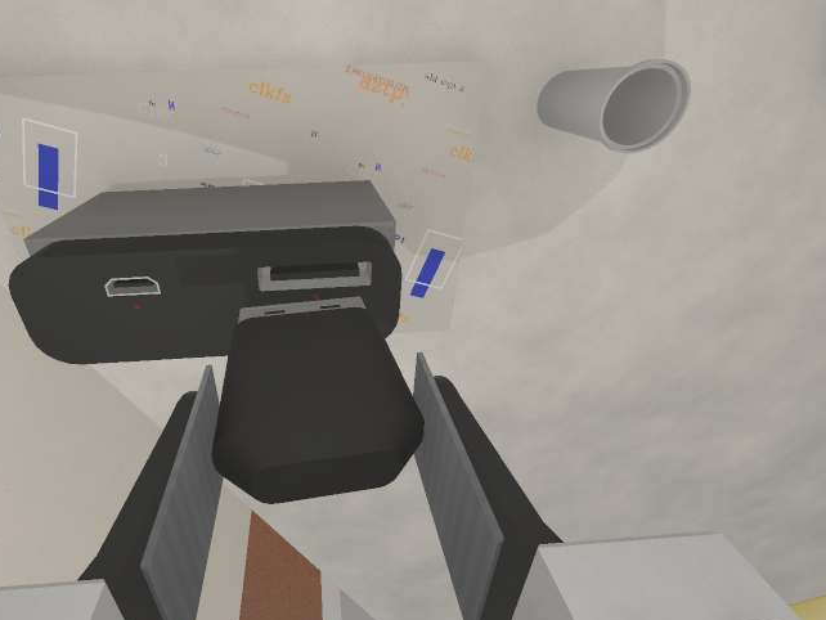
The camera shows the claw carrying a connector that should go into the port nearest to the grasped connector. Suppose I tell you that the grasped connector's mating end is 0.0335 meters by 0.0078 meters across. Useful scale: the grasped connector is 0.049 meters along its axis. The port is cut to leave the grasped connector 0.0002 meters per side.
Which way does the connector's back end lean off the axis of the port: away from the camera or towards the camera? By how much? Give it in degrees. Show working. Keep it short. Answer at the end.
If it were straight, the connector would be seen about 36° from end-on
It's seen about 32° from end-on
Its back end leans 36 - 32 = 4° towards the camera, so its leading end points away from the camera
Answer: 4° towards

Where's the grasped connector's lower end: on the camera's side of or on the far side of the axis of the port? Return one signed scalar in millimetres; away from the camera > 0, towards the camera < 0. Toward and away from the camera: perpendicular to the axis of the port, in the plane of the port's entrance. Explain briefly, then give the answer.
Leading end at (302, 313), port at (315, 276)
Gap along the axis ≈ 10.3 mm
Pushed straight in, it lands at (302, 293)
Its miss has a component of 16.6 px away from the camera
Scale that way ≈ 2.85 px/mm
Offset = 16.6 / 2.85 = 5.8 mm
Answer: 5.8

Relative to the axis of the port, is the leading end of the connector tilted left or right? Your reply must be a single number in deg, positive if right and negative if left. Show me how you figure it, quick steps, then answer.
Leading end at (302, 313)
30 mm back along its center line: (314, 391)
If it were straight, that would be at (302, 401)
The difference has a component of 11.6 px right
At about 4.9 px/mm, that's 11.6 / 4.9 = 2.4 mm
Its back end leans asin(2.4 / 30) = 5° that way, so its leading end points left
Answer: -5

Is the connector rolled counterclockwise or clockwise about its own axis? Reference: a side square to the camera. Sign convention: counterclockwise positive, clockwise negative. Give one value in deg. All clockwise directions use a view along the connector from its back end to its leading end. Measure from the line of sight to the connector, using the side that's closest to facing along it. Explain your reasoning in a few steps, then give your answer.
Across its leading end, its midline runs from (241, 320) to (361, 307)
Square to the camera, that would run from (242, 323) to (361, 304)
So it's rolled about 4° clockwise
Answer: -4

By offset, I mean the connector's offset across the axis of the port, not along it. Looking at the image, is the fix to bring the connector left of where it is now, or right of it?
The fix is to bring it right.

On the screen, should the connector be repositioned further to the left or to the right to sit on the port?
It should be repositioned further to the right.
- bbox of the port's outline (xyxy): [256, 261, 371, 291]
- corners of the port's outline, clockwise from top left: (256, 267), (371, 261), (371, 285), (259, 291)
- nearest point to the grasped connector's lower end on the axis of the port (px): (316, 295)
